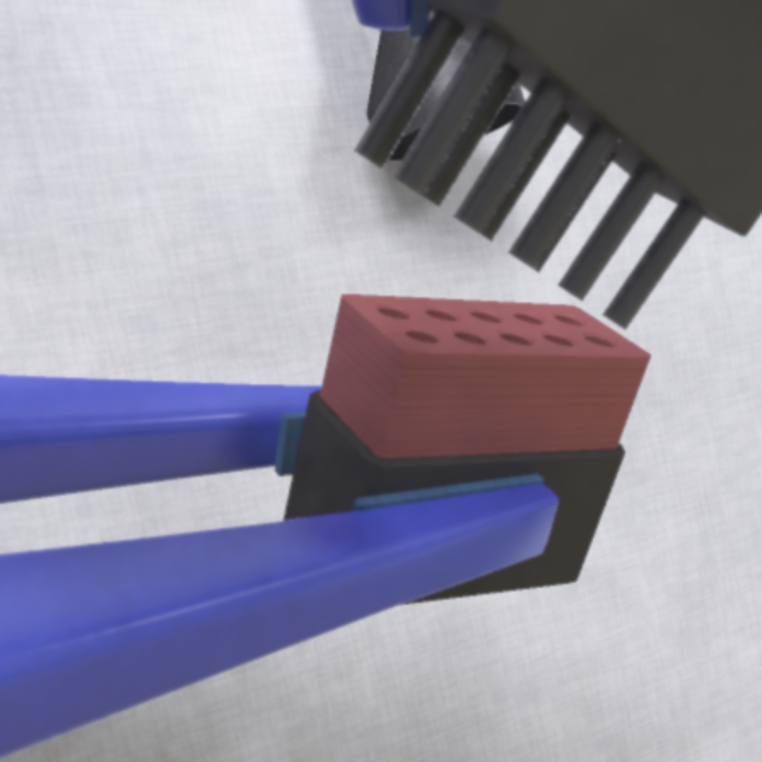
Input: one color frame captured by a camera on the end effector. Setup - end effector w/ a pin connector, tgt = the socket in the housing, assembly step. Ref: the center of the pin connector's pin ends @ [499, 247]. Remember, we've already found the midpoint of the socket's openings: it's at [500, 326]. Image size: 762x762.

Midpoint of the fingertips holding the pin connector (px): [623, 1]
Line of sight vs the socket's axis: 73 deg
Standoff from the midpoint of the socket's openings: 21 mm
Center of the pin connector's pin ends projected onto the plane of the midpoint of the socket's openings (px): [447, 431]
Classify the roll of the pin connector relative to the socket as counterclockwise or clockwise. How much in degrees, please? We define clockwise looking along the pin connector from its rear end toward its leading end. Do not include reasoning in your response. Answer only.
1 deg clockwise
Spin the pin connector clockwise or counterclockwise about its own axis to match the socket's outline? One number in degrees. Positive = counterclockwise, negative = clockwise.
1
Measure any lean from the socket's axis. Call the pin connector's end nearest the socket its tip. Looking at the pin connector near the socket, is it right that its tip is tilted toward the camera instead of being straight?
Yes
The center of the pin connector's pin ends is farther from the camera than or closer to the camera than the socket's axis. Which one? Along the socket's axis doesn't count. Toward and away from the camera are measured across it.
Closer
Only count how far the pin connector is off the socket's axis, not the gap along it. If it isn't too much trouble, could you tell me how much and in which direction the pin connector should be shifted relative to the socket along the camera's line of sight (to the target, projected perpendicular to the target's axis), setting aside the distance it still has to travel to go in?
42 mm away from the camera
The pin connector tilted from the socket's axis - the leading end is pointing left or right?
Left
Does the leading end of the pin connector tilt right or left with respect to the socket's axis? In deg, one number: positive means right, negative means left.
-17
